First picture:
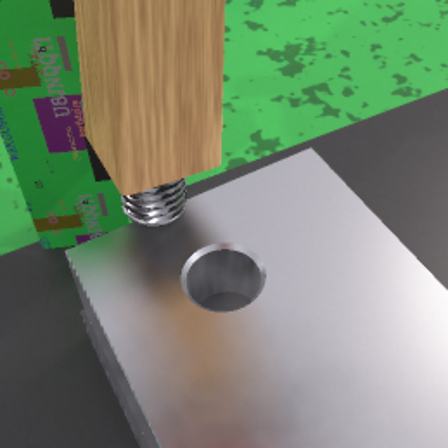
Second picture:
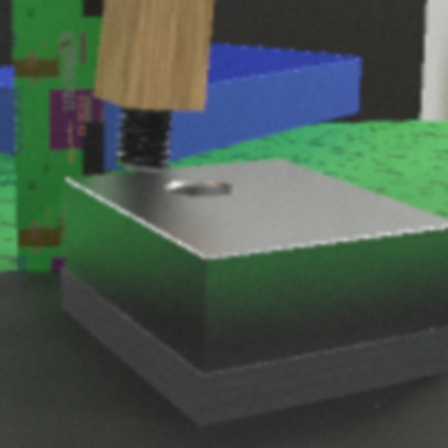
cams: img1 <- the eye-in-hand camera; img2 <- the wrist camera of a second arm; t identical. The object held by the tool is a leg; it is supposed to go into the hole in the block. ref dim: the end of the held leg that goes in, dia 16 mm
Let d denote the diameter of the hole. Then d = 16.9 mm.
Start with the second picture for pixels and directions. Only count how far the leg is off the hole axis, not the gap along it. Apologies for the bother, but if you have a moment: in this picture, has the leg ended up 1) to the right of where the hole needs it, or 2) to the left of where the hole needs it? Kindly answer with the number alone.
2
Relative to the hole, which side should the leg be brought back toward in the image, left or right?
Right
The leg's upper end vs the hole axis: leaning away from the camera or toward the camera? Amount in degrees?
Away, 2.0°
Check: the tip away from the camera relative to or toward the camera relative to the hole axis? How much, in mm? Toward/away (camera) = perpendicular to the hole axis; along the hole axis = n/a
Away, 22.3 mm
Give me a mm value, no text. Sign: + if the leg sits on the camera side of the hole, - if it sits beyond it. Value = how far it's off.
-22.3
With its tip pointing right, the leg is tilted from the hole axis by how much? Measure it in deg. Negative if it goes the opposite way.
-5.4
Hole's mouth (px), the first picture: (223, 275)
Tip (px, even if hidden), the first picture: (154, 203)
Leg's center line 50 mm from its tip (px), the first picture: (148, 23)
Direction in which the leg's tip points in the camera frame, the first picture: [-0.08, 0.74, 0.67]
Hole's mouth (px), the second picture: (201, 188)
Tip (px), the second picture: (141, 166)
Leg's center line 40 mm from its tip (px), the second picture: (156, 24)
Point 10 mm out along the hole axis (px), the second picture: (201, 150)
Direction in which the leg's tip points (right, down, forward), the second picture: [-0.11, 0.96, 0.27]
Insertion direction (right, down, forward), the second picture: [-0.01, 0.95, 0.30]
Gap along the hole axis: 0.9 mm
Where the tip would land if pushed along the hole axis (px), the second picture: (141, 169)
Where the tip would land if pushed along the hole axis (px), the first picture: (154, 206)
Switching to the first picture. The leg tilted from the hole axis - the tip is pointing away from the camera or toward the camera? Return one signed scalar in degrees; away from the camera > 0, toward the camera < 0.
-1.5
